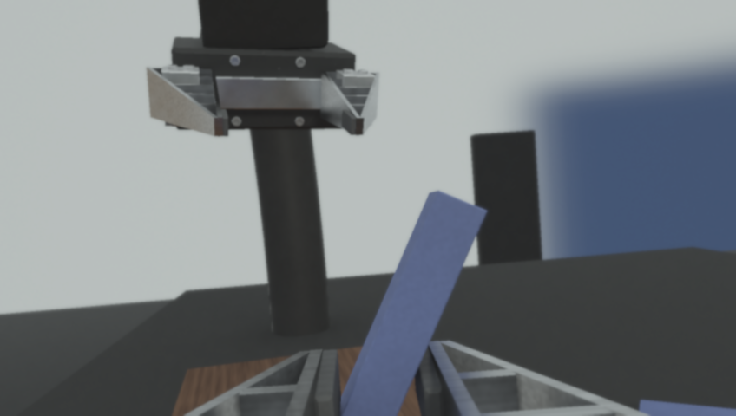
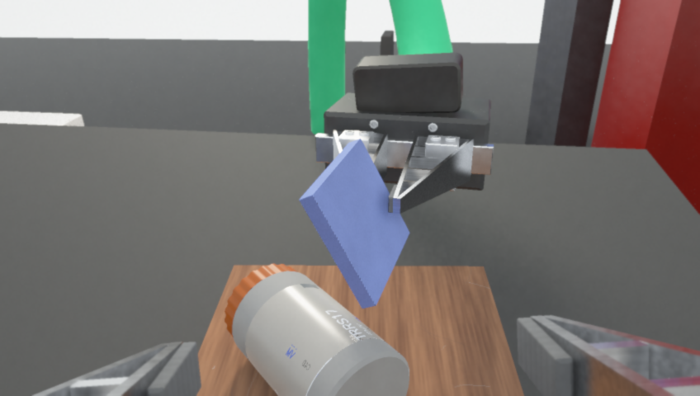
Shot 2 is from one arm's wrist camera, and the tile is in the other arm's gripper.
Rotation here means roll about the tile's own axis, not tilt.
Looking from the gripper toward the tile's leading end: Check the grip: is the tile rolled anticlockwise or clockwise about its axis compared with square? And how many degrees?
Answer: 27° clockwise
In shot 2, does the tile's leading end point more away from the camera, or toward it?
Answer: Toward
